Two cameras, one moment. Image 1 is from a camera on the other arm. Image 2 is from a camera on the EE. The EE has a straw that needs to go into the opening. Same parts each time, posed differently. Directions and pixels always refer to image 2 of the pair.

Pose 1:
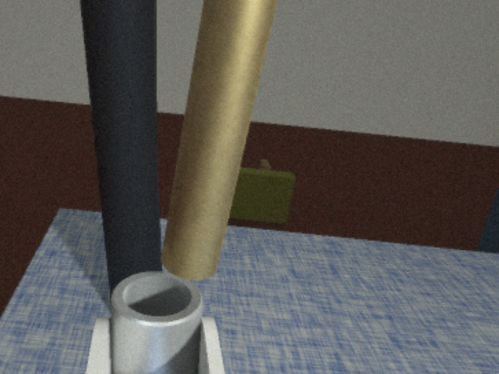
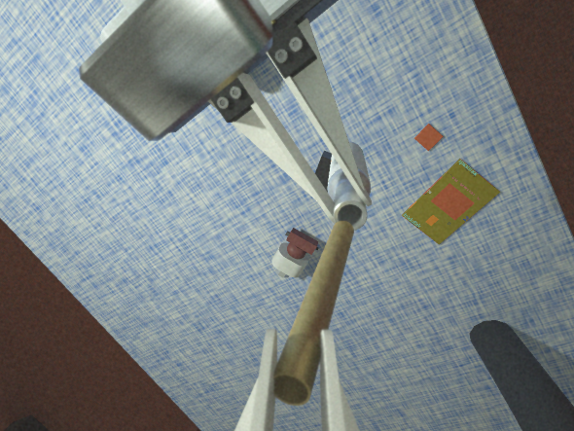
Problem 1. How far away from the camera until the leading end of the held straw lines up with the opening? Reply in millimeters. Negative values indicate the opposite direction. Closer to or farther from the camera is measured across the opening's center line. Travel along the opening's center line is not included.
-5
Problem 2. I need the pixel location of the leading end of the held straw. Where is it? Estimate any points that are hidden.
[343, 230]
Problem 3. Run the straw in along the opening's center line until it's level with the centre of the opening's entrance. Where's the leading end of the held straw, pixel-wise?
[343, 225]
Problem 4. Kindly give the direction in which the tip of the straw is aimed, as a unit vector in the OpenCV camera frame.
[0.26, -0.37, 0.89]
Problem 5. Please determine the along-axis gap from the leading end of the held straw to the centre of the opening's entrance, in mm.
5

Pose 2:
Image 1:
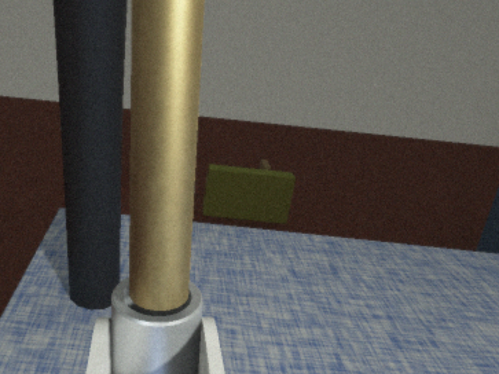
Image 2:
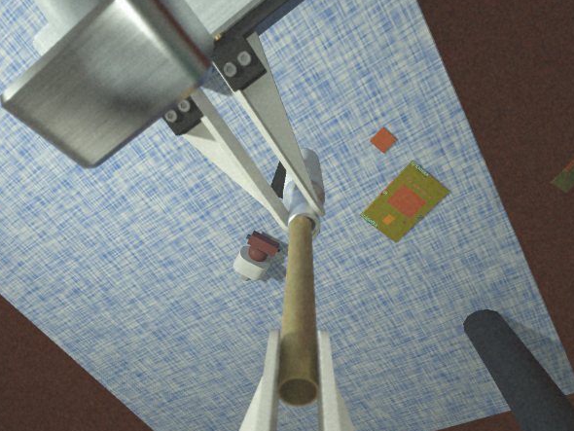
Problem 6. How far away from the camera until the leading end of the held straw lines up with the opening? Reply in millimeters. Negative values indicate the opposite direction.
2
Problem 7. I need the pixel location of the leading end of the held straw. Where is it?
[300, 225]
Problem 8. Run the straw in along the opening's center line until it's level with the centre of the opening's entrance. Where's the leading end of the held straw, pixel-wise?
[300, 223]
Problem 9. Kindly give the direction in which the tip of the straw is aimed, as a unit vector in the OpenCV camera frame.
[0.02, -0.40, 0.92]
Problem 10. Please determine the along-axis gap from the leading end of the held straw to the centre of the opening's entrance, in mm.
2

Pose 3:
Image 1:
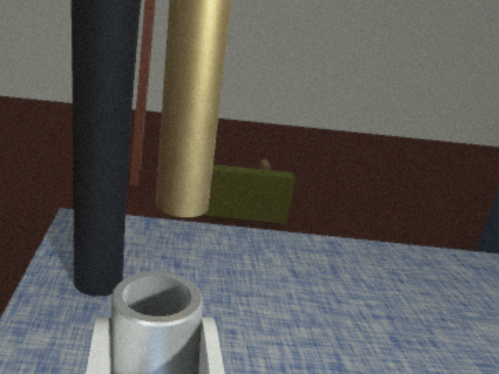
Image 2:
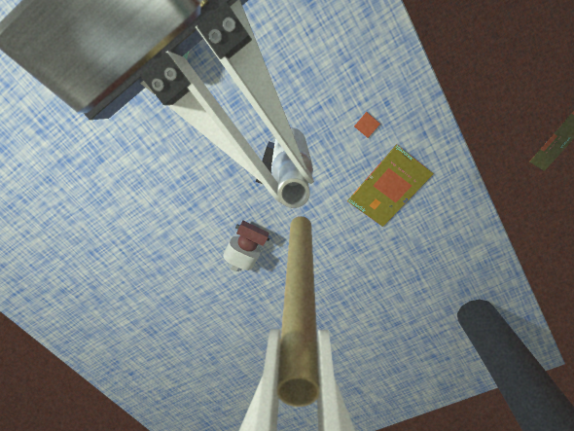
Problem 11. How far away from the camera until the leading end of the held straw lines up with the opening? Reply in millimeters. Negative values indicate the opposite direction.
-12
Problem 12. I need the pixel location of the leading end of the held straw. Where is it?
[300, 225]
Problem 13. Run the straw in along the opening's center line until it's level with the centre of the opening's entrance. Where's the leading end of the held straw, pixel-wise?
[299, 215]
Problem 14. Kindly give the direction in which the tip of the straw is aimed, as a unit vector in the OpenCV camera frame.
[0.02, -0.40, 0.92]
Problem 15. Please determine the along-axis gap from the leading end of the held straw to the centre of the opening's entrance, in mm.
13

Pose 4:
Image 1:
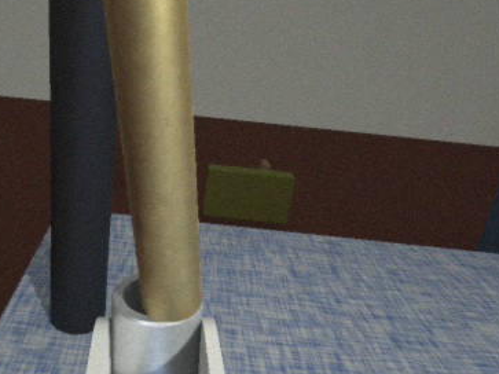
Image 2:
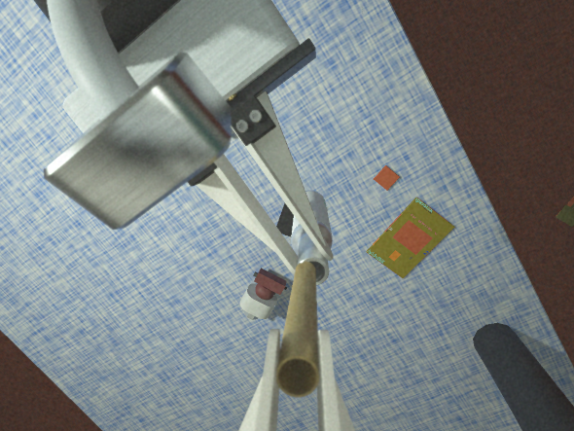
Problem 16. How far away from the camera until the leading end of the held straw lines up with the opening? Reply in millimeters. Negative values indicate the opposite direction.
1
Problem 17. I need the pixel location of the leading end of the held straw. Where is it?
[305, 271]
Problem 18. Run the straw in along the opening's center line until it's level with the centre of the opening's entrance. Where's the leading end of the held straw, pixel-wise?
[305, 270]
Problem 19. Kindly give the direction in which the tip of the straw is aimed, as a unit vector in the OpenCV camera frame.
[0.04, -0.10, 0.99]
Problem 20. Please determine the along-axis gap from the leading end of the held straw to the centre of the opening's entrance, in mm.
1
